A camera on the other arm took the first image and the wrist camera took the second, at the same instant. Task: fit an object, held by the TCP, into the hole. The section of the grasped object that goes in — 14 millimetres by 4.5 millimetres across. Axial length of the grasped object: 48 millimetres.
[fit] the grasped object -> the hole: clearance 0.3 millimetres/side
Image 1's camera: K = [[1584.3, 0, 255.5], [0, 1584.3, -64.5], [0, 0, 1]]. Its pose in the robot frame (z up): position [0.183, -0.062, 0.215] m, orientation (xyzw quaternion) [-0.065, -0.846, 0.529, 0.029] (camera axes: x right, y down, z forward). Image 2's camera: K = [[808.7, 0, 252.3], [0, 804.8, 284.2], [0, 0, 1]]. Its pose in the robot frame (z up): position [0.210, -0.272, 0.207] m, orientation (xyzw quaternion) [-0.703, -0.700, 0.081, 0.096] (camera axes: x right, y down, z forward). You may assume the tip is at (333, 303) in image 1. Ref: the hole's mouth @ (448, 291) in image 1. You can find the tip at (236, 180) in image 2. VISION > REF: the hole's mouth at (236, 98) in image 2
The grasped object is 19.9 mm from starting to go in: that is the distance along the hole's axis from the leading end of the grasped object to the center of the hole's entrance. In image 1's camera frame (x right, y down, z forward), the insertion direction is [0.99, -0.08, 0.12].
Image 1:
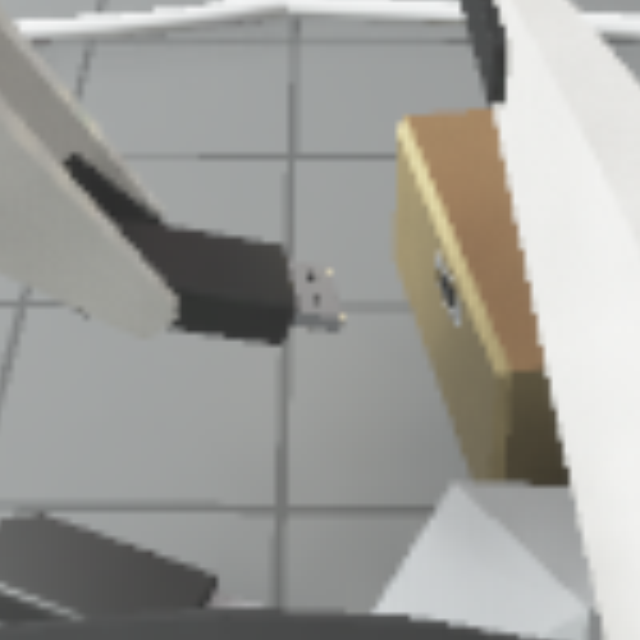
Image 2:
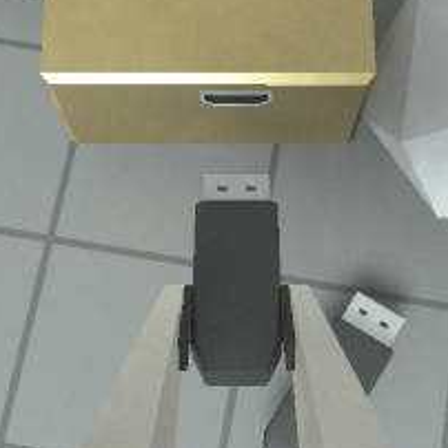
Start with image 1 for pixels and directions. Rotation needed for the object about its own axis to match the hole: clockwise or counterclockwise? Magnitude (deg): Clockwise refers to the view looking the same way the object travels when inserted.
0 degrees

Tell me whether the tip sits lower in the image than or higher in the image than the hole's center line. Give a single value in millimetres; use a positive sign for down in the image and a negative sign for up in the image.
-0.1

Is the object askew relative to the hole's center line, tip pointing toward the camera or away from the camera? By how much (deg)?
12 degrees away

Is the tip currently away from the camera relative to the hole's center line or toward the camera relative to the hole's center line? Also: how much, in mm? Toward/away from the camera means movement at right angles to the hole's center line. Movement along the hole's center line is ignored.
0.2 mm toward

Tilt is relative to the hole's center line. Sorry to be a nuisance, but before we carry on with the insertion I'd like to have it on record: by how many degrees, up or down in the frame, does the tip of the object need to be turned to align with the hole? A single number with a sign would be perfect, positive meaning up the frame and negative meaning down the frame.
+14°

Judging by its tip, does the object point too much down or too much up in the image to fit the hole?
down
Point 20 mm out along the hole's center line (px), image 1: (332, 303)
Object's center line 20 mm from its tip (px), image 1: (221, 284)
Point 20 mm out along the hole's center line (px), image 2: (236, 181)
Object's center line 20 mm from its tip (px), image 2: (236, 254)
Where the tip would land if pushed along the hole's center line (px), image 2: (236, 98)
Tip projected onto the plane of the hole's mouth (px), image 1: (448, 290)
